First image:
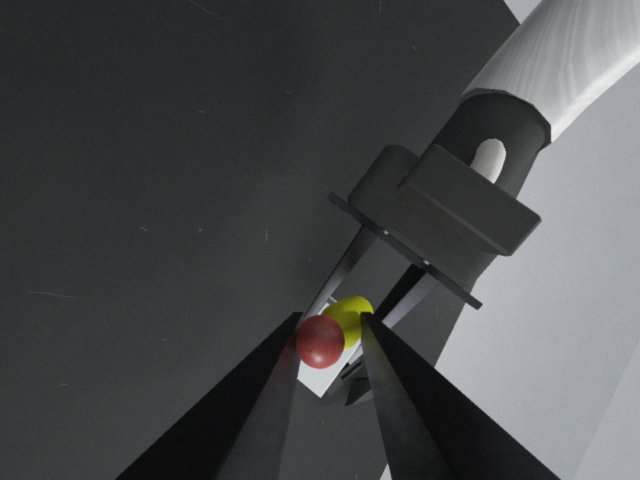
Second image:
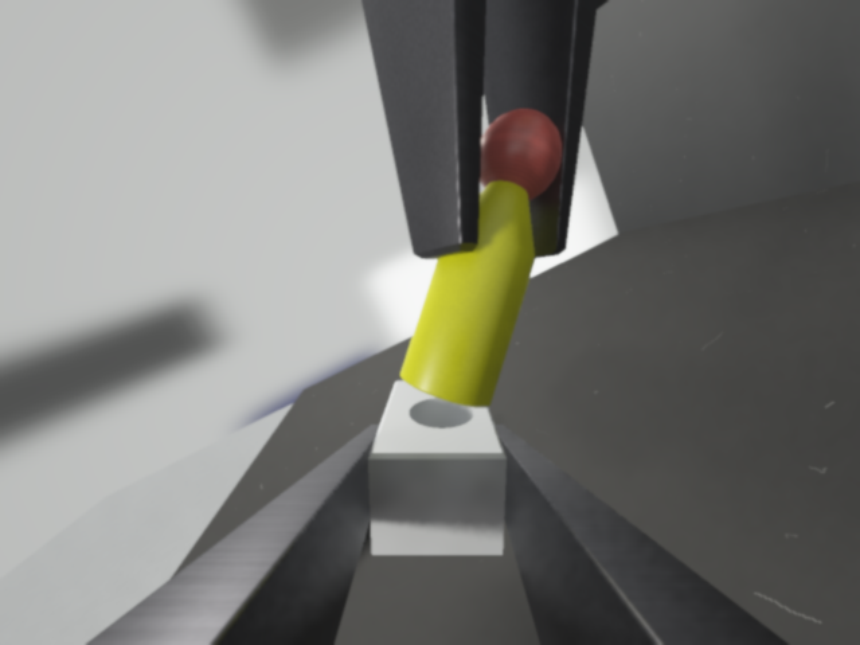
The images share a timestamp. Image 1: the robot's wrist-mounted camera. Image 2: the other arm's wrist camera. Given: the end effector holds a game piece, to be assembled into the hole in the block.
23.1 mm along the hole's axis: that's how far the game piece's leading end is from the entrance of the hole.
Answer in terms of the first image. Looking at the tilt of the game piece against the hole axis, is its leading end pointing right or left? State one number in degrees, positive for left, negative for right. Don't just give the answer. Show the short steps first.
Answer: Leading end at (356, 313)
50 mm back along its center line: (327, 334)
If it were straight, that would be at (369, 342)
The difference has a component of 40.3 px left
At about 2.33 px/mm, that's 40.3 / 2.33 = 17.3 mm
Its rear end leans asin(17.3 / 50) = 20° that way, so its leading end points right
=> -20
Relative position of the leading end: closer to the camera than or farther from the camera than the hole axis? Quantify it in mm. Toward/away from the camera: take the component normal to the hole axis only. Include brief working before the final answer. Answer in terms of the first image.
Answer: The first image: leading end at (356, 313), hole at (323, 344)
The second image: leading end at (444, 389), hole at (441, 411)
Let g be the gap along the axis, d the offset away from the first image's camera, and s the offset to the right in the first image
s ≈ 24.2 mm
In the first image it looks -19.9 mm out along the axis: 0.35 g + 0.92 d - 0.18 s = -19.9
In the second image it looks 4.9 mm out along the axis: 0.89 g + 0.32 d - 0.31 s = 4.9
Solving: g = 23.2 mm, d = -25.7 mm
=> Closer, 25.7 mm
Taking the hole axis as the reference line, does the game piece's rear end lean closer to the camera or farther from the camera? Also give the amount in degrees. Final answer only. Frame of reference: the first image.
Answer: Closer, 5°
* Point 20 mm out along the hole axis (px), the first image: (322, 356)
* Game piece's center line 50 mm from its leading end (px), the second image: (507, 190)
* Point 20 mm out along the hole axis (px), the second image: (441, 358)
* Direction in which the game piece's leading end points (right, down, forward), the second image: [-0.30, 0.95, -0.03]
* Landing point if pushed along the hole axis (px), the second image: (444, 477)
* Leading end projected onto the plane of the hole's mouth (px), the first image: (352, 305)
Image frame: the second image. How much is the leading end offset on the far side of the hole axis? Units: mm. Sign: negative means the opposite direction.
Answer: -35.4
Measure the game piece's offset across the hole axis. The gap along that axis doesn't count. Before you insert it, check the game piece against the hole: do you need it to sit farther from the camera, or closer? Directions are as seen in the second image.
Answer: Farther
